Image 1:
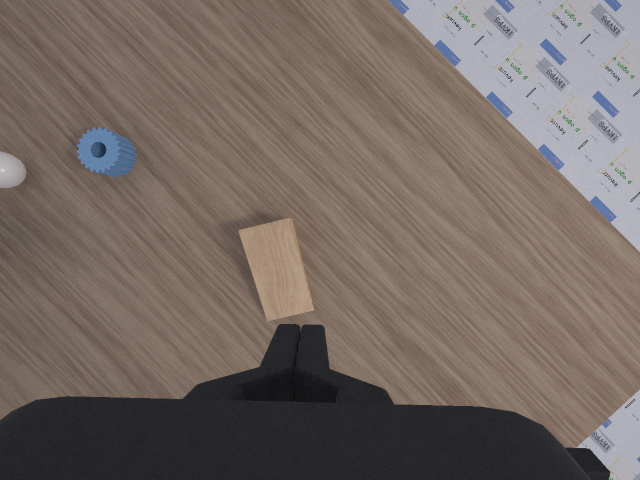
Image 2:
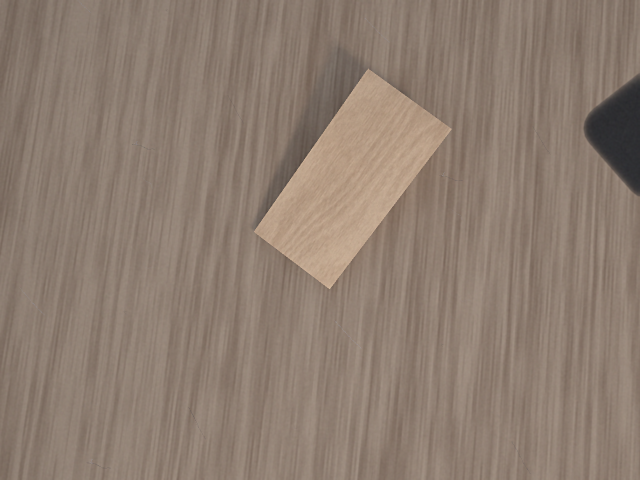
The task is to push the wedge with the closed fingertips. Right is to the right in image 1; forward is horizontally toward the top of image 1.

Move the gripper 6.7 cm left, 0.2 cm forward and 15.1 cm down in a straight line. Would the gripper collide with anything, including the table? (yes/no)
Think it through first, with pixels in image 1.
Path of the gripper's tip: [301, 342] to [241, 278]
Height above the table: 18.1 cm to 3.0 cm
Nothing is in the way.
Answer: no
